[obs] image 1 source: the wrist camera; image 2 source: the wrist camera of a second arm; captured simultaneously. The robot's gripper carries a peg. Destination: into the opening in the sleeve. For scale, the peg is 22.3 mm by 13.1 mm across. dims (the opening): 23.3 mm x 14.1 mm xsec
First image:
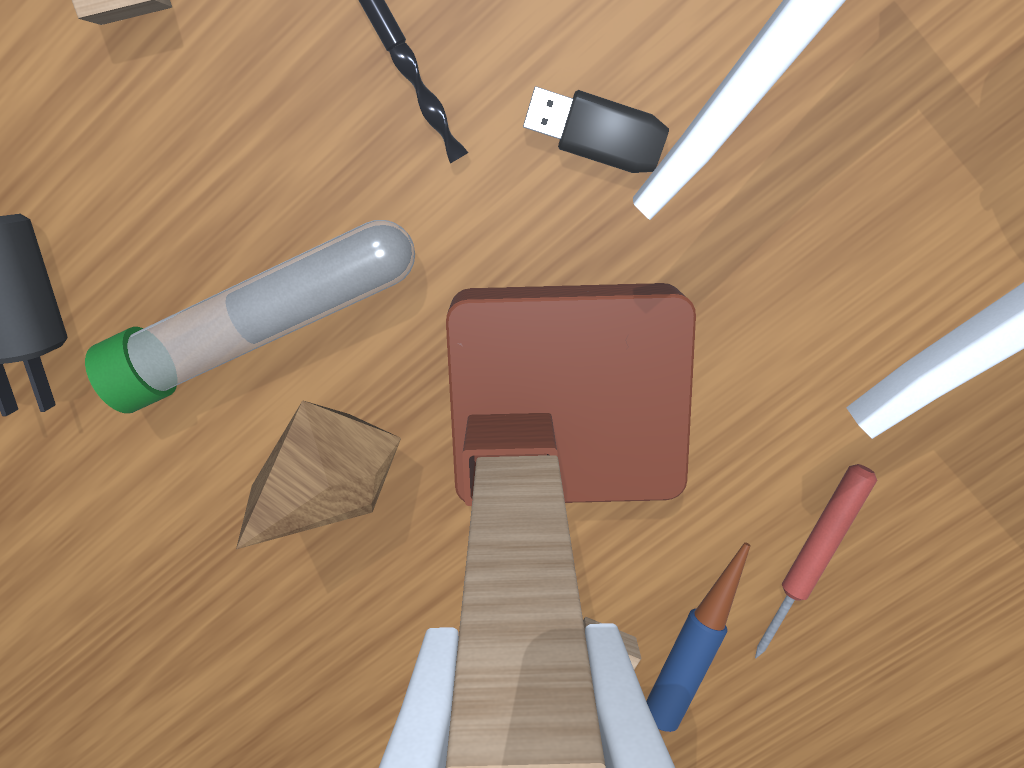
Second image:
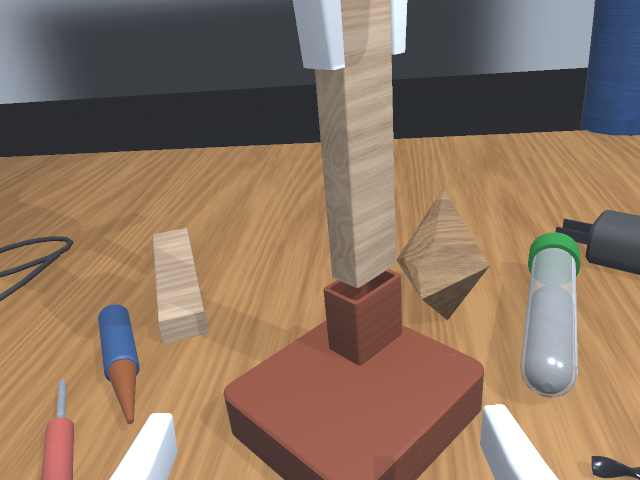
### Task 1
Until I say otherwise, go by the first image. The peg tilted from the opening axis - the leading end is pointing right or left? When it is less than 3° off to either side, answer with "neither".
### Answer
neither

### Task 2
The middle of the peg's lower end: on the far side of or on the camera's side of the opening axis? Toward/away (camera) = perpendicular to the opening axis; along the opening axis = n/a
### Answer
camera's side

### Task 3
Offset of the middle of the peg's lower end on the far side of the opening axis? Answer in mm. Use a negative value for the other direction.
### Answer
-3
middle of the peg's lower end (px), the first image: [517, 478]
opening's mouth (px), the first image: [510, 477]
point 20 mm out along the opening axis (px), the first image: [510, 510]
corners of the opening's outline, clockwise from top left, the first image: [468, 455], [551, 453], [551, 498], [470, 500]
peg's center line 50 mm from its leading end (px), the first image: [520, 580]
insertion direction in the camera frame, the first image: [0.00, -0.31, 0.95]
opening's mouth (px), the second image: [362, 281]
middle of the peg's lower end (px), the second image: [364, 270]
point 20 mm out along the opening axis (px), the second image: [360, 235]
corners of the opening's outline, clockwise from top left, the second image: [328, 288], [368, 264], [396, 275], [356, 301]
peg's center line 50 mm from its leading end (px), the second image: [357, 139]
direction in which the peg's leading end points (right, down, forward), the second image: [0.08, 0.89, 0.44]
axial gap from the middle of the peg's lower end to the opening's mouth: 7 mm
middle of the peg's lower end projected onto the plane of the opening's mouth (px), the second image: [365, 286]
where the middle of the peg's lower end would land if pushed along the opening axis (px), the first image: [517, 466]
